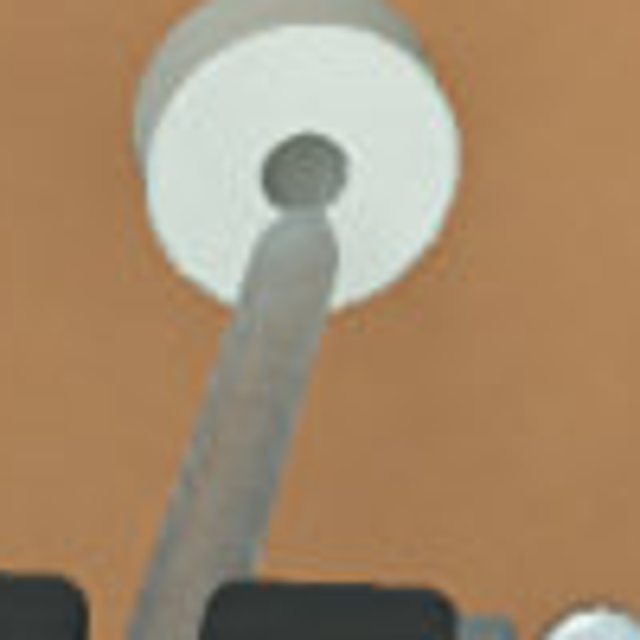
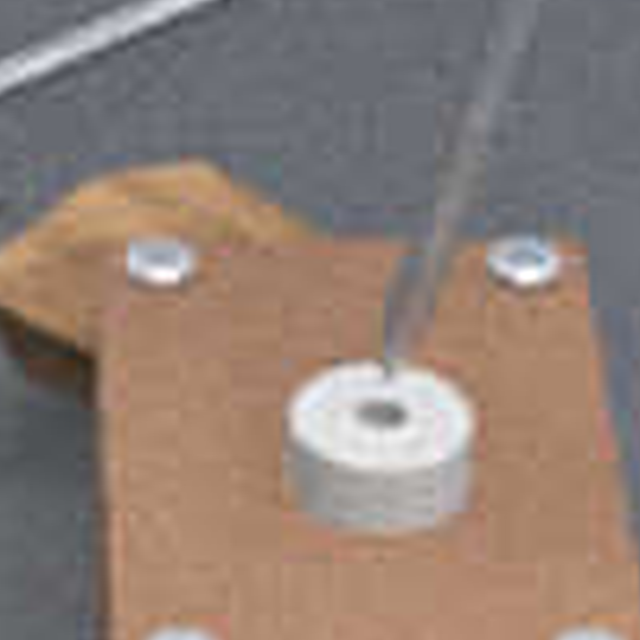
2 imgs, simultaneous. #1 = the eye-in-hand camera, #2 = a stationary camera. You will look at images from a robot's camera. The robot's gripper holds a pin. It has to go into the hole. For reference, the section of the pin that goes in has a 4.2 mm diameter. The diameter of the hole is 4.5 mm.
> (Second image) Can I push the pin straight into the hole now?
No. Swing the pin's tail end 15° left, pivoting on its tip. Then slide it straight in.
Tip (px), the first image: (313, 201)
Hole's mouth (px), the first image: (305, 174)
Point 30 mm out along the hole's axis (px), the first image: (399, 464)
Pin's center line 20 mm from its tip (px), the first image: (255, 392)
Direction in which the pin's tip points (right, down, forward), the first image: [-0.01, -0.23, 0.97]
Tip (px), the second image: (382, 382)
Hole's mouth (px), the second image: (381, 413)
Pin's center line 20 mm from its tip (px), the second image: (452, 191)
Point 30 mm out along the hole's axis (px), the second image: (394, 117)
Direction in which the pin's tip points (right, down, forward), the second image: [-0.25, 0.84, 0.48]
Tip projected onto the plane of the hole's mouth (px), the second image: (381, 413)
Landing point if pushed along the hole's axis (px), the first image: (305, 174)

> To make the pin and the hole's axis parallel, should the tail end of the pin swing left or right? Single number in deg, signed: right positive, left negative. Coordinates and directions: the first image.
+14
